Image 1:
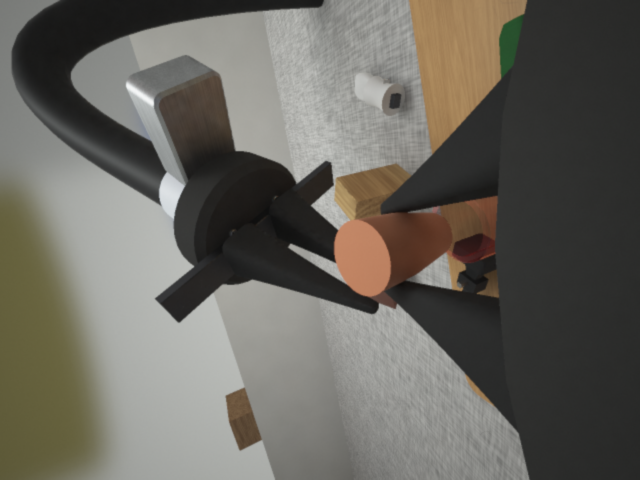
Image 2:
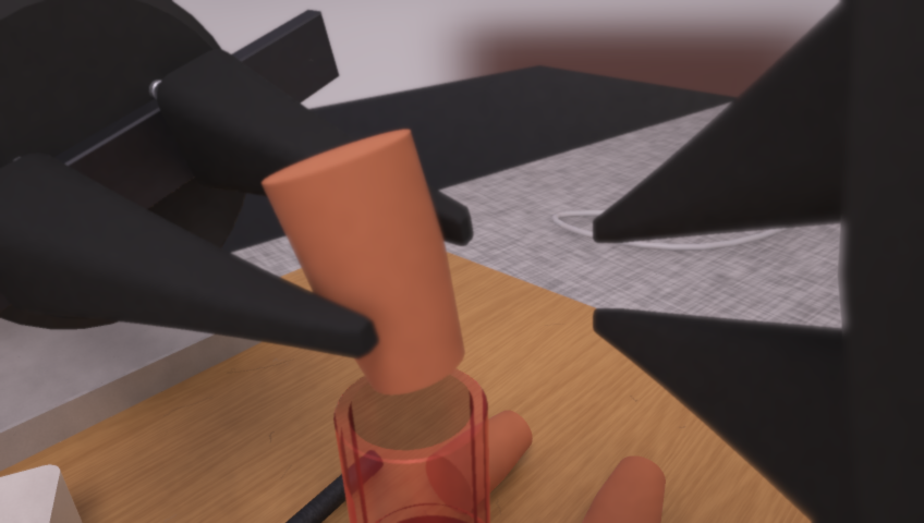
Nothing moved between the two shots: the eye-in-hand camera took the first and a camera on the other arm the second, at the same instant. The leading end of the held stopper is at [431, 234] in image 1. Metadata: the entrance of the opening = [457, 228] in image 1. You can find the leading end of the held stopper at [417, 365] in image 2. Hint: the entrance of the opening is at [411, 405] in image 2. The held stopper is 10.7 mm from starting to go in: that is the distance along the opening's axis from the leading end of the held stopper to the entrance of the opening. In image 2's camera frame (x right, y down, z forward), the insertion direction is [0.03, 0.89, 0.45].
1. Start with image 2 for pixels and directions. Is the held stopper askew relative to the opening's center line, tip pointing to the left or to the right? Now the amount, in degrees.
15° right
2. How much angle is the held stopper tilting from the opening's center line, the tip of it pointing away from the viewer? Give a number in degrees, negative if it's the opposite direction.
-9
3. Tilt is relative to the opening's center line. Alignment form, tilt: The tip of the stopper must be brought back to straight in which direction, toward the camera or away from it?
The tip must be brought back 9° away from the camera.
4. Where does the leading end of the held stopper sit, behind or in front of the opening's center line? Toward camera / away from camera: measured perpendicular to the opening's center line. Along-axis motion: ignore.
In front
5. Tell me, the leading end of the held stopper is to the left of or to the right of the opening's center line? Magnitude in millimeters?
1.8 mm right
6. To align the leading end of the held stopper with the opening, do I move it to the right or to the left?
Left
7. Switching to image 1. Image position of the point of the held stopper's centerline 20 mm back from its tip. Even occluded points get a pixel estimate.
[399, 245]
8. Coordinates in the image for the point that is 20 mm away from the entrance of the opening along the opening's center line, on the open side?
[416, 241]
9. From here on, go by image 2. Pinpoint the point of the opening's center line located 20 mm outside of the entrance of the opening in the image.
[403, 316]
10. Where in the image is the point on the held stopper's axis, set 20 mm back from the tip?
[379, 266]
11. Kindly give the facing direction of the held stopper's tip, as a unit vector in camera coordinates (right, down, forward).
[0.31, 0.90, 0.31]
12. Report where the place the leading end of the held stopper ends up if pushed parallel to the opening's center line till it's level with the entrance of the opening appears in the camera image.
[421, 412]
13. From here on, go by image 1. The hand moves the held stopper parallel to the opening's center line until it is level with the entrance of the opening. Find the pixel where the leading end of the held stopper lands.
[451, 227]
